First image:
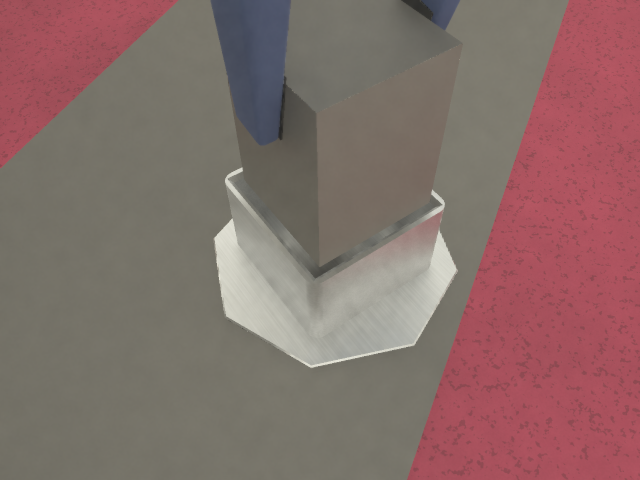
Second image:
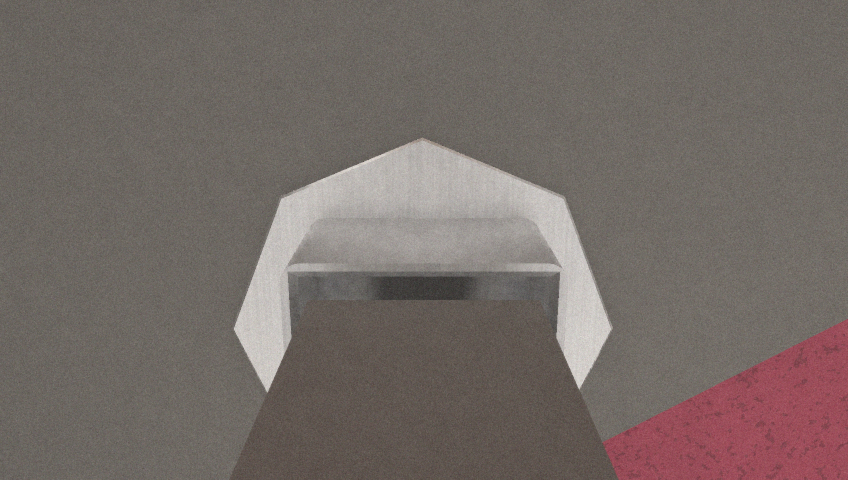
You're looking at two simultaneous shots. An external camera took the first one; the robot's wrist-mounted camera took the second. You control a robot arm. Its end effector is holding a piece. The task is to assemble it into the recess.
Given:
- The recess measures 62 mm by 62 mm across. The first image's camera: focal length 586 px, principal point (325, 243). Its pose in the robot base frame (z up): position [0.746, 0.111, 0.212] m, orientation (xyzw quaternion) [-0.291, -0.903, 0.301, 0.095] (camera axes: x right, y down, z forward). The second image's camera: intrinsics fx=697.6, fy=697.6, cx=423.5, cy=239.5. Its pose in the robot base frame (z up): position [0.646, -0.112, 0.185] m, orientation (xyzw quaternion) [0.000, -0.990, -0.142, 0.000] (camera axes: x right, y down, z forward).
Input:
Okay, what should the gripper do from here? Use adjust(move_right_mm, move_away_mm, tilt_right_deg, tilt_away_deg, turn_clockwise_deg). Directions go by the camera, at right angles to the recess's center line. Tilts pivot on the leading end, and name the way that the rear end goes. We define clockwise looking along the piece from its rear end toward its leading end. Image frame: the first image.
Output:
adjust(-1.0, 1.3, 0, 0, 0)
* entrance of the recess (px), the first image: (333, 191)
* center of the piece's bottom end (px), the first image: (335, 191)
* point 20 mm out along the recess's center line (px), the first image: (333, 158)
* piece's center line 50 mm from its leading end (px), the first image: (336, 96)
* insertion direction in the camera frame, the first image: [0.00, 0.60, 0.80]
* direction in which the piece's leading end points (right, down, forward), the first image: [0.00, 0.60, 0.80]
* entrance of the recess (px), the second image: (423, 394)
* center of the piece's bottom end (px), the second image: (423, 403)
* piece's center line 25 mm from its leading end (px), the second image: (423, 460)
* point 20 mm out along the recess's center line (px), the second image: (423, 437)
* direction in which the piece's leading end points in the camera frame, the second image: [0.00, -0.28, 0.96]
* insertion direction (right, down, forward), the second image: [0.00, -0.28, 0.96]
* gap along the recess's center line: 1.7 mm
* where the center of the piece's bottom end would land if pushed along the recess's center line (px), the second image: (423, 399)
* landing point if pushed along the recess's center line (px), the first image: (335, 193)
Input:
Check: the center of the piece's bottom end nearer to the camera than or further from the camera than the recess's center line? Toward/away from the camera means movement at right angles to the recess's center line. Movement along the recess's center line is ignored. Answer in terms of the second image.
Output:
further
